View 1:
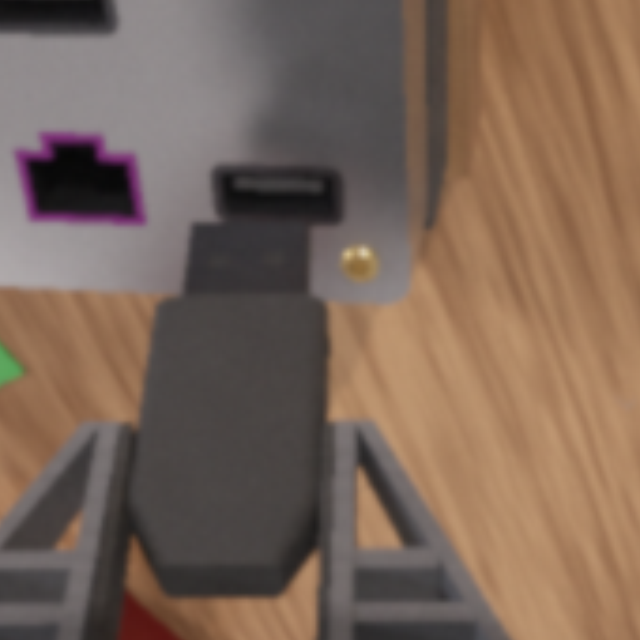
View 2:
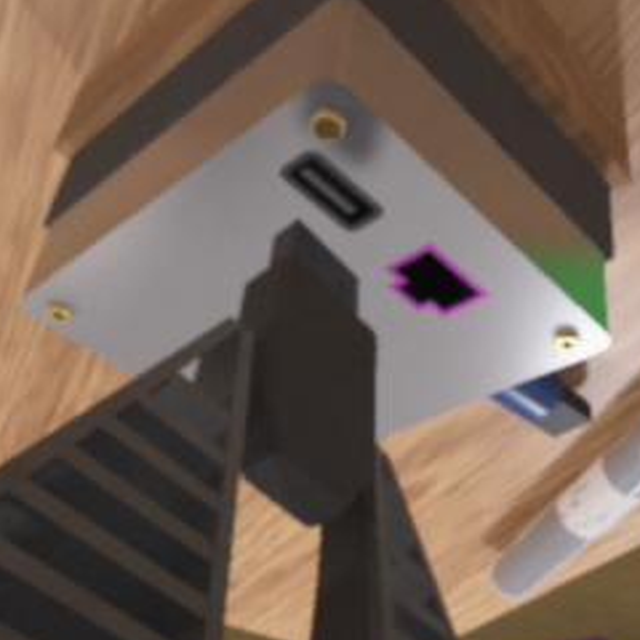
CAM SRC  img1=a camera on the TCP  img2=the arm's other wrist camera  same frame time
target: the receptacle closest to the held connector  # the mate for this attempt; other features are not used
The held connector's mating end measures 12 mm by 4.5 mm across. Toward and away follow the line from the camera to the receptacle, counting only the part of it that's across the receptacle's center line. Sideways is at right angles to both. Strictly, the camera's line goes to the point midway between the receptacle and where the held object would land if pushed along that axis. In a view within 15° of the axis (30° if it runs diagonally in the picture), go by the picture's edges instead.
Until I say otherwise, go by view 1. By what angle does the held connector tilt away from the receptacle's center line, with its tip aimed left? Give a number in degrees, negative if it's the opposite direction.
12

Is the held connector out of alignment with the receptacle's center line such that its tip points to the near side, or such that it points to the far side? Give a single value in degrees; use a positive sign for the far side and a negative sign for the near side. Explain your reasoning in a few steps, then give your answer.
If it were straight, the held connector would be seen about 33° from end-on
It's seen about 43° from end-on
Its back end leans 43 - 33 = 10° to the far side, so its tip points to the near side
Answer: -10

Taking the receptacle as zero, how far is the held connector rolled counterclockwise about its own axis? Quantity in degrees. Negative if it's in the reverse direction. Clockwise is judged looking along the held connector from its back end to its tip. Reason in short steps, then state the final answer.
Across its tip, its midline runs from (193, 237) to (310, 236)
Matched to the receptacle, that would run from (193, 239) to (310, 234)
So it's rolled about 2° clockwise
Answer: -2

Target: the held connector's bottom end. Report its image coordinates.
(252, 236)

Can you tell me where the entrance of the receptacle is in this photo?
(277, 195)

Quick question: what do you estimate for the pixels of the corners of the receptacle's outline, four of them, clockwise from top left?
(219, 172), (332, 176), (335, 217), (224, 213)

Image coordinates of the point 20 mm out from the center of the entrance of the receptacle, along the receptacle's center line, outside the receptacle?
(236, 292)

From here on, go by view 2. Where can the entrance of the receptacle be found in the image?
(332, 192)

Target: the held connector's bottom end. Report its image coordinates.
(317, 257)

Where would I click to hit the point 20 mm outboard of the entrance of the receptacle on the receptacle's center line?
(312, 305)

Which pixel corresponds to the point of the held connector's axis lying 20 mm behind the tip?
(307, 353)

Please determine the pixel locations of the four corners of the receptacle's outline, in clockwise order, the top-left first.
(286, 173), (312, 155), (377, 211), (350, 227)

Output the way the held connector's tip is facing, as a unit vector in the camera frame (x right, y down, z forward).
[0.01, -0.64, 0.77]

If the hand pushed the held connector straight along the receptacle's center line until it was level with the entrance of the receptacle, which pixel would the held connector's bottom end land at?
(328, 197)

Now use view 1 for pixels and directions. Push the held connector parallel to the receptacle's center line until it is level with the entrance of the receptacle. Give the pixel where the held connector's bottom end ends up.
(274, 185)
